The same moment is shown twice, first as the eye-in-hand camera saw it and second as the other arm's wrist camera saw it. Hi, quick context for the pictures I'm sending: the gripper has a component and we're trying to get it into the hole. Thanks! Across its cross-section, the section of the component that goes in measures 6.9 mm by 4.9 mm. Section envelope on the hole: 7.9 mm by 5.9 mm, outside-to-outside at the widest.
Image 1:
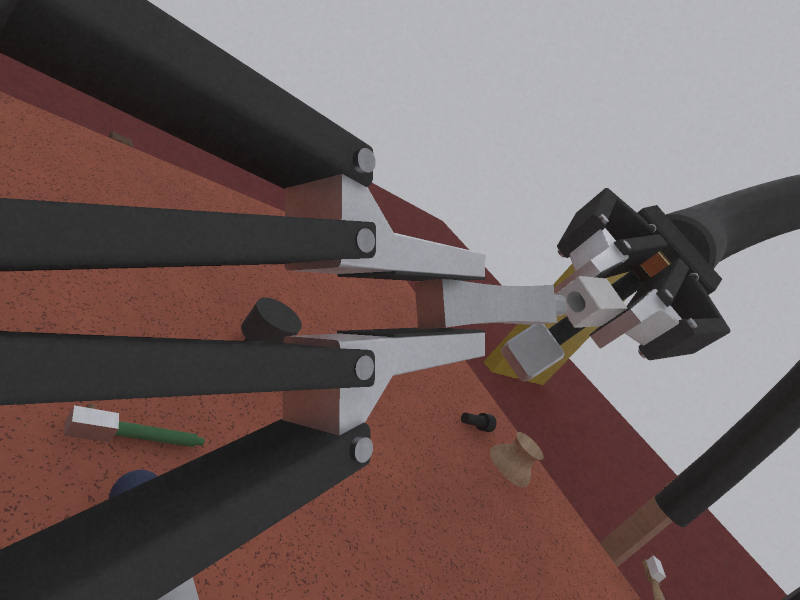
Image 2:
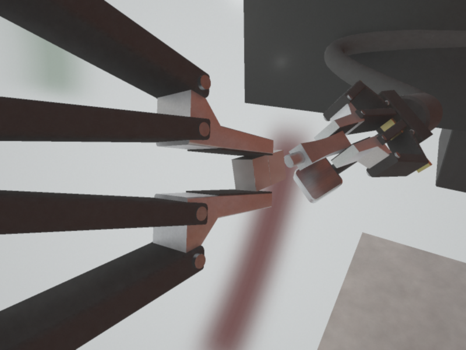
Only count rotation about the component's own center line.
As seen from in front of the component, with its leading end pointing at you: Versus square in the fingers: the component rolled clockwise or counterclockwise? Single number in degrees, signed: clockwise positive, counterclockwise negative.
6.1
